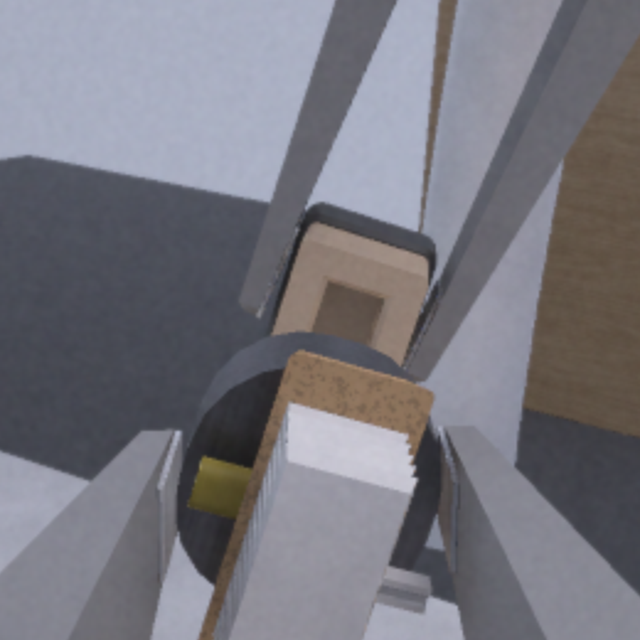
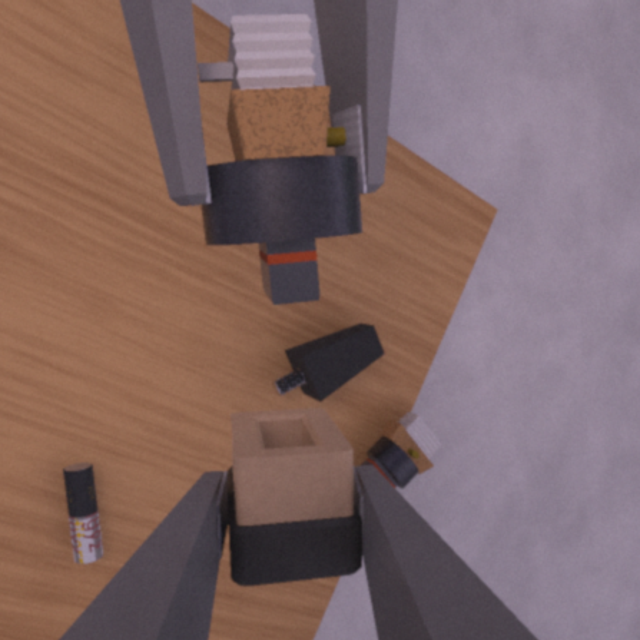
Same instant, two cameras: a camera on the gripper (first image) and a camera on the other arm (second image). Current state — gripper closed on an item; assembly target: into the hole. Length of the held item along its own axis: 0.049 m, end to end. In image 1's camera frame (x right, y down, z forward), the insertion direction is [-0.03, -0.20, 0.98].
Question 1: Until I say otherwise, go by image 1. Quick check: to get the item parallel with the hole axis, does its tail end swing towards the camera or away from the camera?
Away
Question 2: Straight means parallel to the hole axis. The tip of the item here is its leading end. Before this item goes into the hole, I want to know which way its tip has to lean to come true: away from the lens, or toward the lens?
Toward the lens
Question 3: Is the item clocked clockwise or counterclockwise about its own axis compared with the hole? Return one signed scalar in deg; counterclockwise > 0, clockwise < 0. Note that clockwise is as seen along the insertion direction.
0
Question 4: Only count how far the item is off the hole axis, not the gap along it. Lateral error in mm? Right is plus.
-1.3 mm
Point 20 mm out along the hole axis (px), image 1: (323, 406)
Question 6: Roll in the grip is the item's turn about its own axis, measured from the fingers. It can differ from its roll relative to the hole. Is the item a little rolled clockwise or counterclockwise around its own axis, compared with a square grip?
Clockwise
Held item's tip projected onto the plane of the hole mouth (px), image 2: (293, 430)
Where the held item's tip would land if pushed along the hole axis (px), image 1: (327, 350)
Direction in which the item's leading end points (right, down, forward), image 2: [0.08, 0.98, 0.20]
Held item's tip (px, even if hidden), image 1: (311, 416)
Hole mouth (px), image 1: (333, 360)
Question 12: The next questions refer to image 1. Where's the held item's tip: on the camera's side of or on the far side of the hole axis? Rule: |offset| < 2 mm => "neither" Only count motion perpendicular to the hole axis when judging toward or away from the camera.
neither
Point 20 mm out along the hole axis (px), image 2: (283, 334)
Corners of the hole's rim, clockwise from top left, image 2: (257, 417), (301, 414), (317, 443), (265, 447)
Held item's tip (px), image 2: (289, 296)
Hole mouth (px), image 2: (285, 429)
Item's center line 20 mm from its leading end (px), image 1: (310, 474)
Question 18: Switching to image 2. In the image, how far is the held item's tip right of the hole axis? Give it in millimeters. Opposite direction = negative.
1.6
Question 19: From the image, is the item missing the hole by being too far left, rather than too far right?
No
